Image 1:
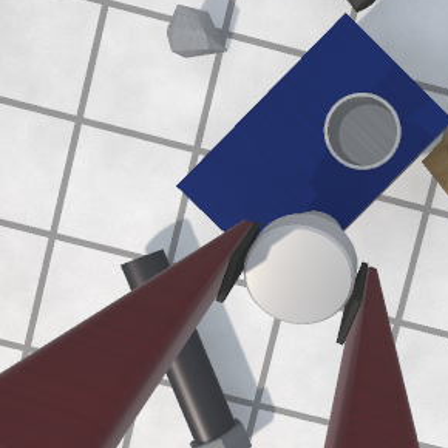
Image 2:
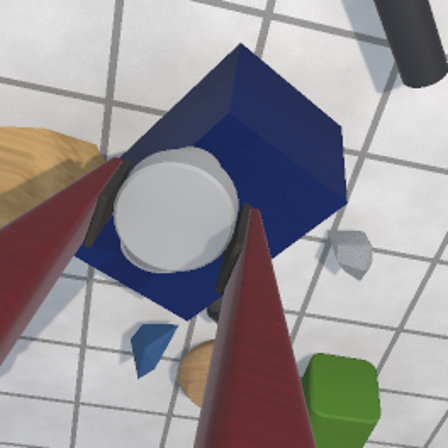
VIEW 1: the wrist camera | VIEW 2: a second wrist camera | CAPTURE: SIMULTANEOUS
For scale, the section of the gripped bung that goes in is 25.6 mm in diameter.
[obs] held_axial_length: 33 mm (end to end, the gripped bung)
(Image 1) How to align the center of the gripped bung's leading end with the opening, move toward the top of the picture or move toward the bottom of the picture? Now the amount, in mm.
39.9 mm up
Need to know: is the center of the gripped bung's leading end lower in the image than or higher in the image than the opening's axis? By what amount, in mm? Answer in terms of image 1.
39.9 mm lower
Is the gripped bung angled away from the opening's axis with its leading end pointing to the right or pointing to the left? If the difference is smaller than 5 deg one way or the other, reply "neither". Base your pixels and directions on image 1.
neither
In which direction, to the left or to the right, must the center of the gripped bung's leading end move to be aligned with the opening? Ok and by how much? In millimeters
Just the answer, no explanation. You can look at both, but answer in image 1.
17.2 mm right
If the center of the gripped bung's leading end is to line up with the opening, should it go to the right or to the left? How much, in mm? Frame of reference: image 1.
17.2 mm right
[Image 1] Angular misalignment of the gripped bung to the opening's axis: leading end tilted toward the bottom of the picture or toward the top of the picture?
Up
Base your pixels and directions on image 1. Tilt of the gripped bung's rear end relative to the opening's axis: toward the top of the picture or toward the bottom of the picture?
Down
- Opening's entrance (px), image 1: (362, 131)
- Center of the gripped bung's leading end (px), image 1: (315, 237)
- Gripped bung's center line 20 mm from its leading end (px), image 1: (305, 260)
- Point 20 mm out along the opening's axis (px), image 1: (356, 127)
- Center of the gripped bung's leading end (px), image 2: (191, 176)
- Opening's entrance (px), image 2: (159, 247)
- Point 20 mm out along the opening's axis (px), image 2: (149, 287)
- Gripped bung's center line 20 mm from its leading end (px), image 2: (181, 201)
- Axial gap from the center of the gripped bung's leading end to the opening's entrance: 6.4 mm
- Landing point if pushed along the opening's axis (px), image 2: (194, 164)
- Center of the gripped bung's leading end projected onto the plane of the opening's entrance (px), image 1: (317, 236)
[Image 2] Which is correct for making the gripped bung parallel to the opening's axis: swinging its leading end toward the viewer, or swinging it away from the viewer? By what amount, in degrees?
15.6 deg toward
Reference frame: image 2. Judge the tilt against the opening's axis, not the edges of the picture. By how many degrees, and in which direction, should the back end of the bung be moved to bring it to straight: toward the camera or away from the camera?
15.6°, away from the camera
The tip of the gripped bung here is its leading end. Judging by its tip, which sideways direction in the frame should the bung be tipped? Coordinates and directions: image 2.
Left
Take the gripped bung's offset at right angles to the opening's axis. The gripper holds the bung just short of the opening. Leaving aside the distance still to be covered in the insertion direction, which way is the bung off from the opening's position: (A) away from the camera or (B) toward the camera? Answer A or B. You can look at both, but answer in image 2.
B
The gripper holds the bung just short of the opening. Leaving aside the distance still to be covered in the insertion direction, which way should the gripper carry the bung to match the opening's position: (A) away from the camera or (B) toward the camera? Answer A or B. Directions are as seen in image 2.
A
